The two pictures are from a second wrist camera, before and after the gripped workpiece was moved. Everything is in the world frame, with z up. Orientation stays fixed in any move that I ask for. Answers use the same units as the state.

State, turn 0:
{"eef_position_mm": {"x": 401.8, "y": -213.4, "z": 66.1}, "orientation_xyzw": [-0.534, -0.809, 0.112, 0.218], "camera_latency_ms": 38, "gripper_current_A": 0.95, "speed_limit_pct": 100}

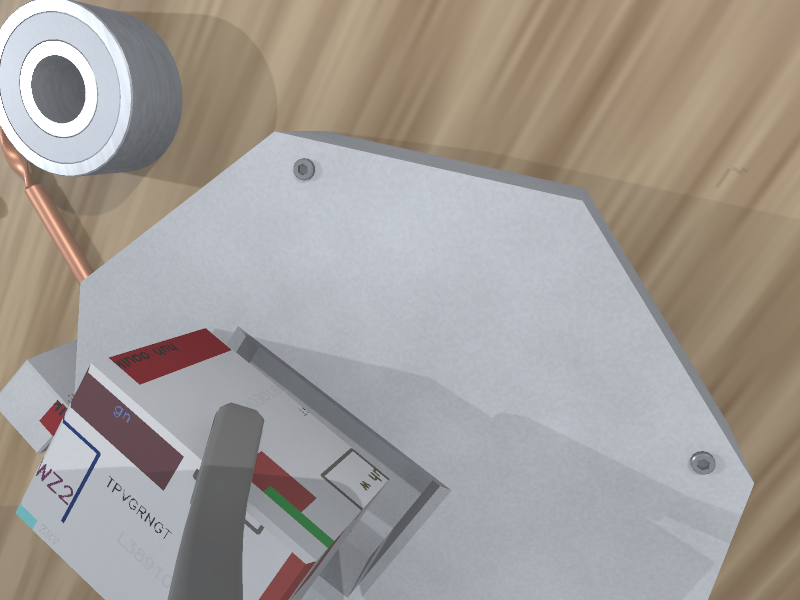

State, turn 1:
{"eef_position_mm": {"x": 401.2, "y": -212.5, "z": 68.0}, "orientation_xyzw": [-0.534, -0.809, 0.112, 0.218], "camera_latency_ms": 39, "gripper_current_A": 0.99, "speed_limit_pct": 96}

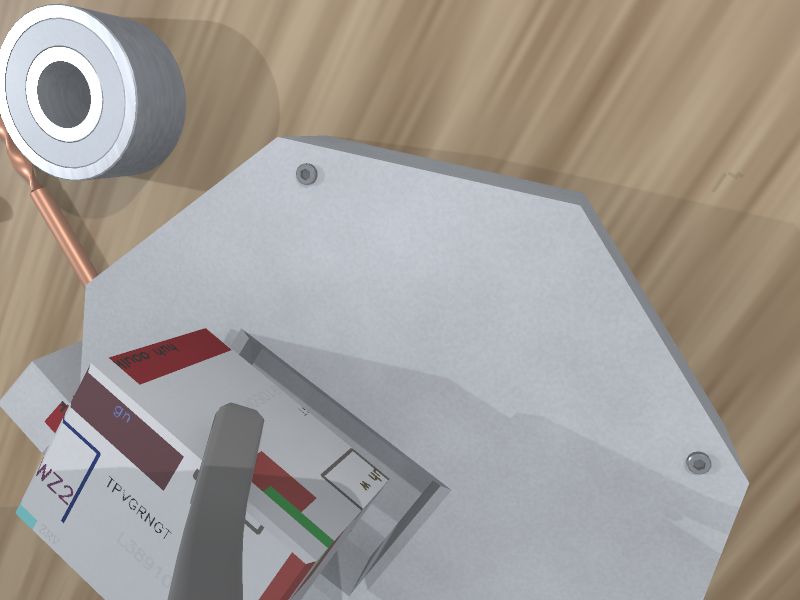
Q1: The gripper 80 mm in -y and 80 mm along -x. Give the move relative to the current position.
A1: {"x": -80.0, "y": -80.0, "z": 0.0}
